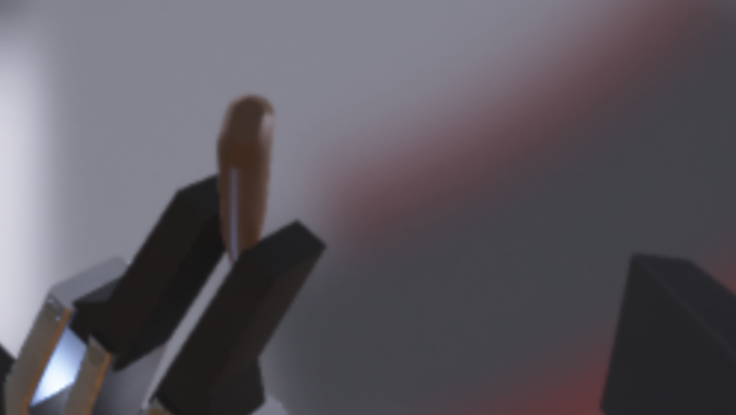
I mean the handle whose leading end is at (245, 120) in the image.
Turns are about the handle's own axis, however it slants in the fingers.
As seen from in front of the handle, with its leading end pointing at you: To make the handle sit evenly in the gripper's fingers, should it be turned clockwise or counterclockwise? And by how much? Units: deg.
Clockwise, 29.2 degrees
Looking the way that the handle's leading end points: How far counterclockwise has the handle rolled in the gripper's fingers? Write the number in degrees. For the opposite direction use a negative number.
-29.2
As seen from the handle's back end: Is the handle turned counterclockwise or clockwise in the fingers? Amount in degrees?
Clockwise, 29.2 degrees
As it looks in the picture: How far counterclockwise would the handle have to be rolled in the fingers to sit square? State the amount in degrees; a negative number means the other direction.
-29.2
